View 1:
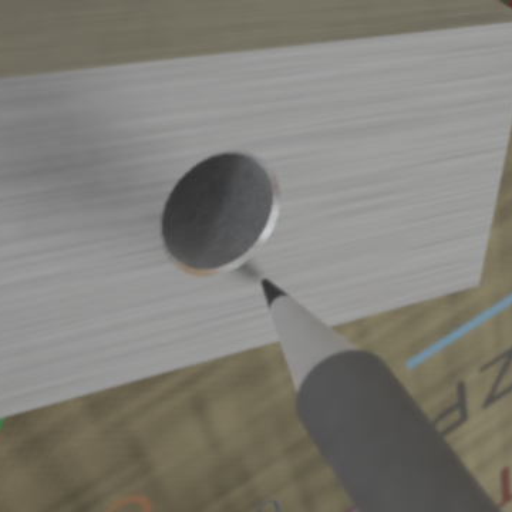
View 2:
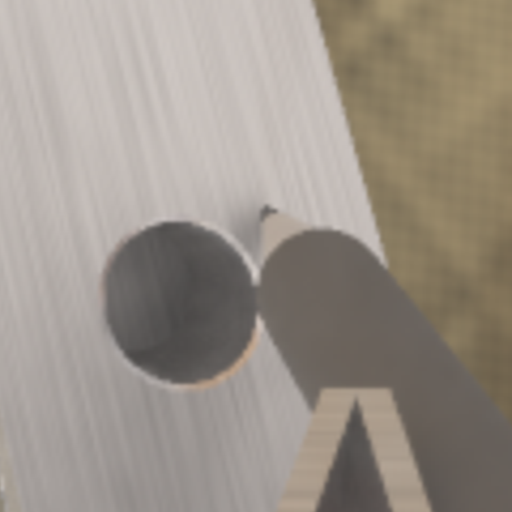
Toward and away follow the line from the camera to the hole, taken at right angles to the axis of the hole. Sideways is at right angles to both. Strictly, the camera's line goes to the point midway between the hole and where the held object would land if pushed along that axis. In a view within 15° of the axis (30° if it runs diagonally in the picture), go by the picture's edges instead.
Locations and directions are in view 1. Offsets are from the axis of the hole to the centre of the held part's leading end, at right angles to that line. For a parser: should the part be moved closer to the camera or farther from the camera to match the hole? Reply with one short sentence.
It should be moved closer to the camera.
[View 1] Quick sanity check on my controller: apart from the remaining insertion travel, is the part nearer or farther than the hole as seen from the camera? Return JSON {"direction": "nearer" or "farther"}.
{"direction": "farther"}
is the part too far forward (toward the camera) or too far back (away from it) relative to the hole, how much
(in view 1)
too far back, 9.6 mm
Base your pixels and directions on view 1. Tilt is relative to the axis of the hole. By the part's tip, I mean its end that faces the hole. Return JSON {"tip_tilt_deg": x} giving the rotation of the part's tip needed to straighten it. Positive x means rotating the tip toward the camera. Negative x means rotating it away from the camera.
{"tip_tilt_deg": 13}
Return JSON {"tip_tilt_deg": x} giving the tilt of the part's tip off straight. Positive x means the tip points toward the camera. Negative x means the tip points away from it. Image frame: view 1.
{"tip_tilt_deg": -13}
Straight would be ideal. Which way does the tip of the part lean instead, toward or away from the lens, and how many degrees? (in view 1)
Away from the lens, 13°
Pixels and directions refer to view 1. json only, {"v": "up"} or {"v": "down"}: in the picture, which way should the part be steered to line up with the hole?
{"v": "up"}
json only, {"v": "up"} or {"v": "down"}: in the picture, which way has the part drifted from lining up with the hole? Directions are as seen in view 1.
{"v": "down"}
